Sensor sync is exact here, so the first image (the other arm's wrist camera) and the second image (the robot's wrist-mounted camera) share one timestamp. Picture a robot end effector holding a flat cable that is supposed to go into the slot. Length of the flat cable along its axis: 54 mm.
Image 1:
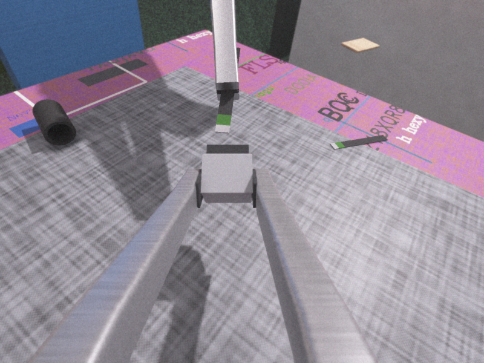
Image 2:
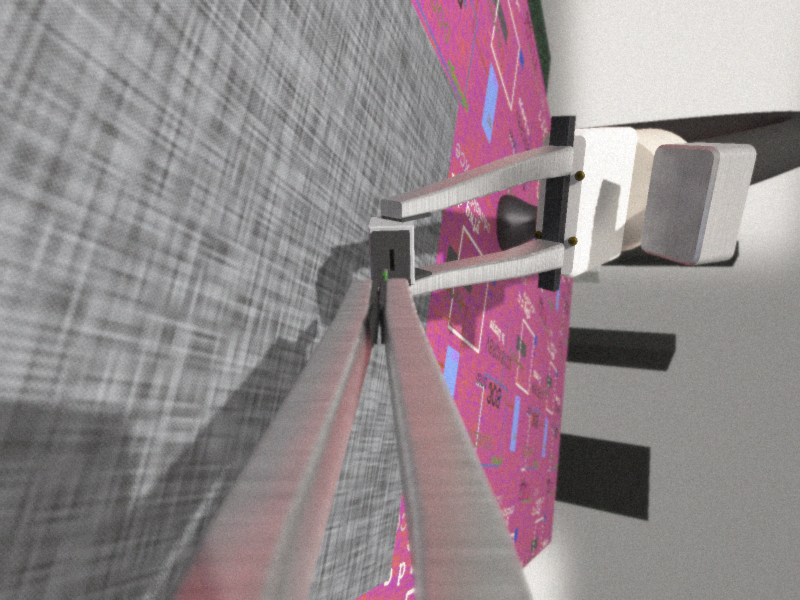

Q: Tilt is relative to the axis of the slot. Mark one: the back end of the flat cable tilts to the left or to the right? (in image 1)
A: right

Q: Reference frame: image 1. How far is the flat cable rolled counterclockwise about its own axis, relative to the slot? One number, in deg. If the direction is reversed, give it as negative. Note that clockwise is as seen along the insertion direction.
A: 0

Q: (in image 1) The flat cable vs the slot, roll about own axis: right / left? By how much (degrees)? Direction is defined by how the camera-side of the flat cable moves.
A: 0 degrees

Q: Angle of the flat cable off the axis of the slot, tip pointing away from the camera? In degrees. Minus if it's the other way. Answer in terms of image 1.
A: -1

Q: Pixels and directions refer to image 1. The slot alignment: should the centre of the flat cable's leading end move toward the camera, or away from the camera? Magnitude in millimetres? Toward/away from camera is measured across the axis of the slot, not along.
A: toward, 1.8 mm

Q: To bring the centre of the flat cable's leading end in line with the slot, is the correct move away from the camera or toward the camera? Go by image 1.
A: toward
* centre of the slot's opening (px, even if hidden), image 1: (228,150)
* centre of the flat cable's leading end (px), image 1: (222,132)
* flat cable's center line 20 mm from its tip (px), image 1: (226,98)
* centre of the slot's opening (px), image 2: (391,260)
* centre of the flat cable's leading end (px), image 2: (386,279)
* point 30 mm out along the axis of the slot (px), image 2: (388,289)
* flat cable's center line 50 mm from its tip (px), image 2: (373,326)
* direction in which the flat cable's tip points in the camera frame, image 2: [0.03, -0.26, 0.97]
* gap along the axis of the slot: 10.6 mm
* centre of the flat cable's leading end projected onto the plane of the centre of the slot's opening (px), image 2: (387,270)
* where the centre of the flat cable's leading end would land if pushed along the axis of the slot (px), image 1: (221,151)
